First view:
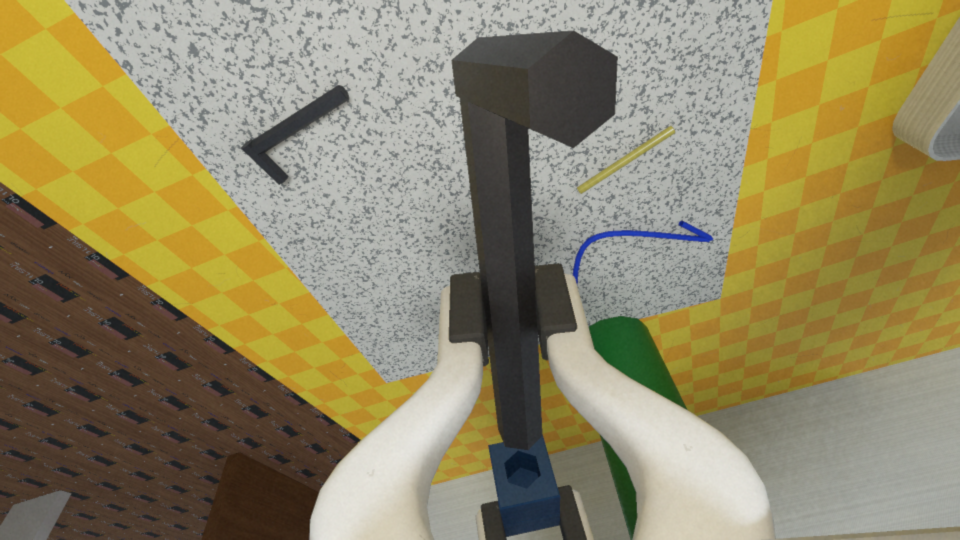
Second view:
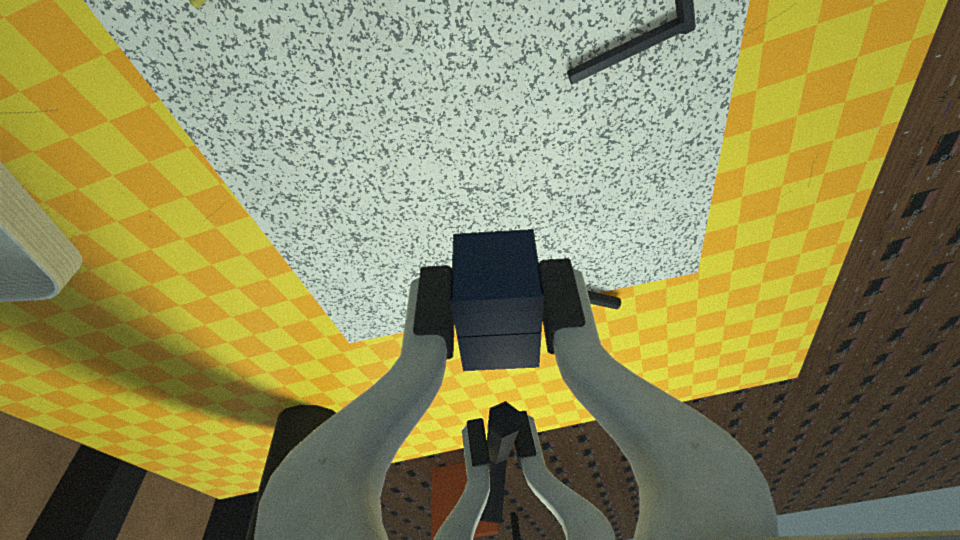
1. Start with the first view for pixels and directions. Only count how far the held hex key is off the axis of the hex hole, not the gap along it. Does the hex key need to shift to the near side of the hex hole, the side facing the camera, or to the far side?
far

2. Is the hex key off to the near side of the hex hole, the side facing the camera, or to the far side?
near

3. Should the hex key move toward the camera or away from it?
away

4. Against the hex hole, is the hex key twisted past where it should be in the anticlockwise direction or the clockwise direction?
anticlockwise

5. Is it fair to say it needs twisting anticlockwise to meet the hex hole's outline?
No

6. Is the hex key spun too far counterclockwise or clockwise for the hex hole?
Counterclockwise

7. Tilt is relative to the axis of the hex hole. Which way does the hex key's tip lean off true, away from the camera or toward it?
Toward

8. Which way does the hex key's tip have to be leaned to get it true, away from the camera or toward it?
Away

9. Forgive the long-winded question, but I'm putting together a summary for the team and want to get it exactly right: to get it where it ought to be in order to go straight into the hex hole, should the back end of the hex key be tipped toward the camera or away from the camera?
Toward
